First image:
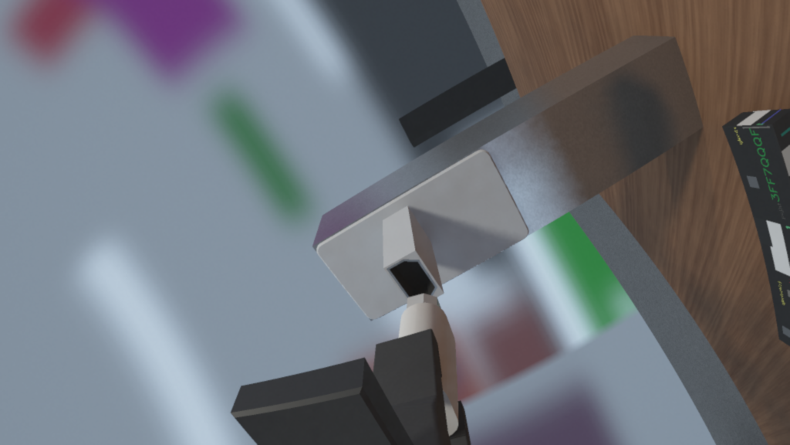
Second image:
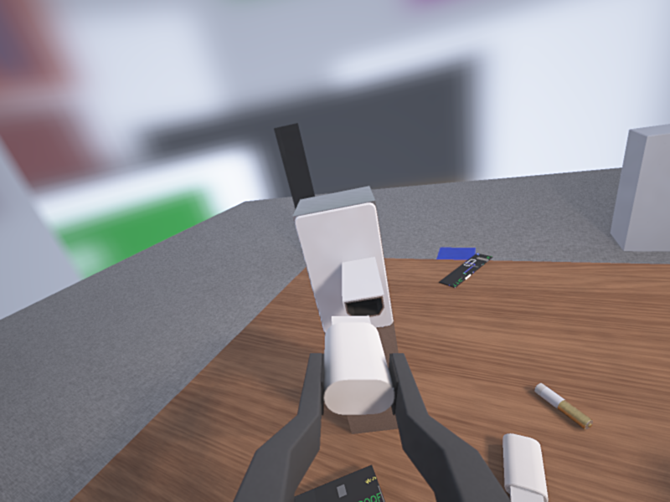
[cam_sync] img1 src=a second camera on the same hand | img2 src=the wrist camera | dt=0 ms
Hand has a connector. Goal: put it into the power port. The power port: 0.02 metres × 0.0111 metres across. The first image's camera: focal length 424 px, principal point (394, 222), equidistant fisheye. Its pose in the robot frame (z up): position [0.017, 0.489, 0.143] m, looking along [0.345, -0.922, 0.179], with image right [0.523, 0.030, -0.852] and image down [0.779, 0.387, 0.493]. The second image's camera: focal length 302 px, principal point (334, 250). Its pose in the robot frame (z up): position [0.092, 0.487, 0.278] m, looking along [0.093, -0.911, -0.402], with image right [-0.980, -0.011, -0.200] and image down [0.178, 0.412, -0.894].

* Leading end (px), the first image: (429, 314)
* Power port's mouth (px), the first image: (414, 281)
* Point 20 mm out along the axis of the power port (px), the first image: (418, 310)
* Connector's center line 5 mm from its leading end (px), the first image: (428, 322)
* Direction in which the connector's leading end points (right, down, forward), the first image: [0.09, -0.39, 0.92]
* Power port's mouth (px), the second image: (365, 308)
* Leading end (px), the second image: (350, 324)
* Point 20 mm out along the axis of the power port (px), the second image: (368, 331)
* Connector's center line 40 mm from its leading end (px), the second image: (356, 378)
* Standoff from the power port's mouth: 12.2 mm
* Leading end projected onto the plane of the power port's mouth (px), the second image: (349, 311)
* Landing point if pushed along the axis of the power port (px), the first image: (426, 296)

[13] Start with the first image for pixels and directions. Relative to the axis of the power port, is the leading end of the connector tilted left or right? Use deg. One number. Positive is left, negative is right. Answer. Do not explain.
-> -7

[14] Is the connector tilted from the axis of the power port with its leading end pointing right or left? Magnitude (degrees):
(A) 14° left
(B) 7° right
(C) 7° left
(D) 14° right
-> B

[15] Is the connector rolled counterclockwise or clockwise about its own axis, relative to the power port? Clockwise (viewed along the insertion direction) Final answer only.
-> Clockwise

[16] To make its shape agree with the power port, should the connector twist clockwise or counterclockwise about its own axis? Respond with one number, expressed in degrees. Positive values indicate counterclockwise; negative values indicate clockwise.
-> +12

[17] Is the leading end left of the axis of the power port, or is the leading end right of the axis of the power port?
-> Right

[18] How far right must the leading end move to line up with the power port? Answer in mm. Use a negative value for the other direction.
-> -3.5

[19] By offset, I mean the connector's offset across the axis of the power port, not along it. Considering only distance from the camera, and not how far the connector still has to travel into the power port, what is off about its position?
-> It is too far from the camera

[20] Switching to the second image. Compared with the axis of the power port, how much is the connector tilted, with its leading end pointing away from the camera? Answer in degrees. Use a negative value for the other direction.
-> +6

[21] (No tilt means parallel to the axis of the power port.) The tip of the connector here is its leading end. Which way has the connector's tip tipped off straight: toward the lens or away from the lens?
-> Away from the lens, by 6°.

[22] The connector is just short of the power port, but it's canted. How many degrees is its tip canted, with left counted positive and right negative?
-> +3°
